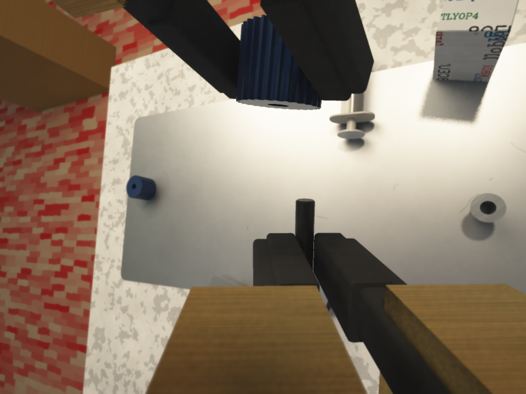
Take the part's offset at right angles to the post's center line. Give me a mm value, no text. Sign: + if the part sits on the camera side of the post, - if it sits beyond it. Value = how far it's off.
-4.4
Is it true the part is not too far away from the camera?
No
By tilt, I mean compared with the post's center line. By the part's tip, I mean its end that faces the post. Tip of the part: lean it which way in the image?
Right
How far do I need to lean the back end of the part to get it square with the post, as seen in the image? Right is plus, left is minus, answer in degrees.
-5°
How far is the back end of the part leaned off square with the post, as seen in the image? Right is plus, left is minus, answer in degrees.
5°
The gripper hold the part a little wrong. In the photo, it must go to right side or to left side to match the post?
Right side
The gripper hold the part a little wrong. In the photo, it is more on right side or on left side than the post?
Left side
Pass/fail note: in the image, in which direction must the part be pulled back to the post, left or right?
Right
